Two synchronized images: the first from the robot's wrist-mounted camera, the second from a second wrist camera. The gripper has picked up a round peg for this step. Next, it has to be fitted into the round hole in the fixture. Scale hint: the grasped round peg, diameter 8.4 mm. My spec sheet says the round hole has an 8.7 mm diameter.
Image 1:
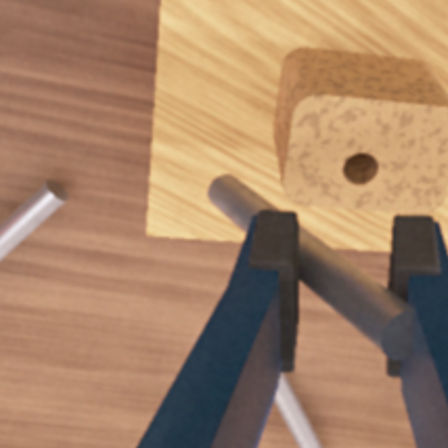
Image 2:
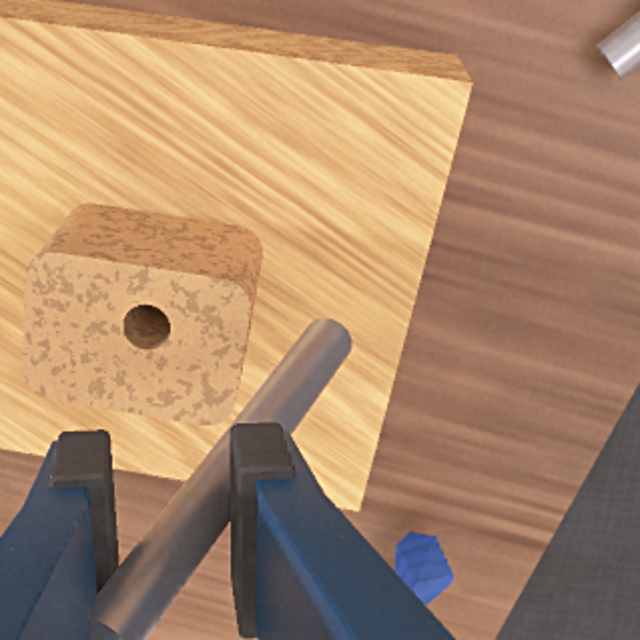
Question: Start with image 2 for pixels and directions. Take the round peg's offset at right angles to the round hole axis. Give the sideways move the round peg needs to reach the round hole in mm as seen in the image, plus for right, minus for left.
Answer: -31 mm

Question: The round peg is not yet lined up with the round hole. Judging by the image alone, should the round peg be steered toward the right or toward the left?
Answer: Toward the left

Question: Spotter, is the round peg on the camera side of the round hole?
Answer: Yes

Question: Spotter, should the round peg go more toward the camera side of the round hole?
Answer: No

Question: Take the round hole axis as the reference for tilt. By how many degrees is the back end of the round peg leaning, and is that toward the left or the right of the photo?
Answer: 18°, toward the left.

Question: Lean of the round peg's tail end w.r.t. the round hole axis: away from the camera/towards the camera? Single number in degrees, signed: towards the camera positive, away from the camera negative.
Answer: -14

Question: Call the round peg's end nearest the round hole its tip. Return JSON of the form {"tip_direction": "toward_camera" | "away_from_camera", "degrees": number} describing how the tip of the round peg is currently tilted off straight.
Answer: {"tip_direction": "toward_camera", "degrees": 14}
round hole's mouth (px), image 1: (360, 169)
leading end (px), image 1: (224, 191)
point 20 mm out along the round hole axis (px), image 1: (376, 212)
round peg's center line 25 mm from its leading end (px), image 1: (270, 228)
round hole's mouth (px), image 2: (146, 327)
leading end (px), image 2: (328, 340)
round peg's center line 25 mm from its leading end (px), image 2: (266, 422)
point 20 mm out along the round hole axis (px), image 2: (126, 374)
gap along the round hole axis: 6 mm
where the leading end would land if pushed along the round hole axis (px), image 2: (329, 326)
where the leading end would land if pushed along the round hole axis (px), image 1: (224, 178)

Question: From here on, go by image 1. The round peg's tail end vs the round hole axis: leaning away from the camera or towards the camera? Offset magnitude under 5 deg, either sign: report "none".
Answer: towards

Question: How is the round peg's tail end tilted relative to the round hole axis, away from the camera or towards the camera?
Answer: towards
